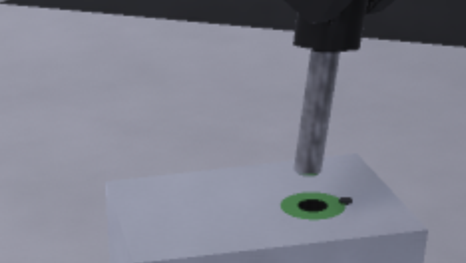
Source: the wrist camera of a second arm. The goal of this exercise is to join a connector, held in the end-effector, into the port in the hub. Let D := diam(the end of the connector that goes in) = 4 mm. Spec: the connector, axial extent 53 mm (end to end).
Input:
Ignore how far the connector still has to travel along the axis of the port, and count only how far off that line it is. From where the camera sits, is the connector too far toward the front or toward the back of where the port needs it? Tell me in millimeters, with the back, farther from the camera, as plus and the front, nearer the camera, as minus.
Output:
-3.0 mm
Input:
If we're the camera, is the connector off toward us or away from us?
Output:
toward us
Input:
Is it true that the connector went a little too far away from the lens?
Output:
No
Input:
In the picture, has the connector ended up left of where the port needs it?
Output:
Yes
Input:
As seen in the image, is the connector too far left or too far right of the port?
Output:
Too far left
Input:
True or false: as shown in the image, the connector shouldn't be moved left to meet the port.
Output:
True
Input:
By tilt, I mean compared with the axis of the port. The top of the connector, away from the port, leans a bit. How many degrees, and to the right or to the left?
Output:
5° to the right
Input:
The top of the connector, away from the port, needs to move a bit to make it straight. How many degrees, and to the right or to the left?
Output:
5° to the left
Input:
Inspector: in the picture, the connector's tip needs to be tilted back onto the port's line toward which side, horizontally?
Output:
Right
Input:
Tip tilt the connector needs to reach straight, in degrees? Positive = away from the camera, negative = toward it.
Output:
+10°
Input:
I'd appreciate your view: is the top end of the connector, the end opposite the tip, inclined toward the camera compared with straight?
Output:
No
